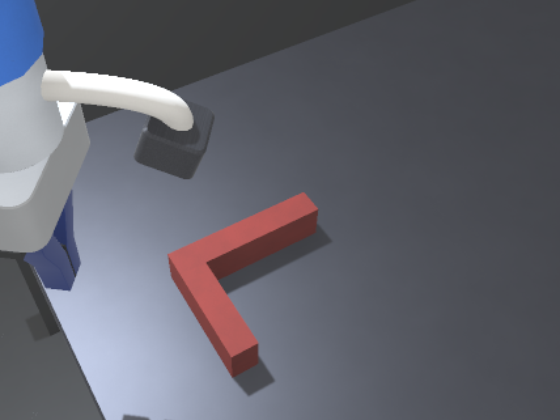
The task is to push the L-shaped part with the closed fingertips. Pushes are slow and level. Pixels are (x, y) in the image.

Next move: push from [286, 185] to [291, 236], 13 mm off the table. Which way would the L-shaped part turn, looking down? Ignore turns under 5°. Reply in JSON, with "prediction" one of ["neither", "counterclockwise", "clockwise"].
{"prediction": "clockwise"}
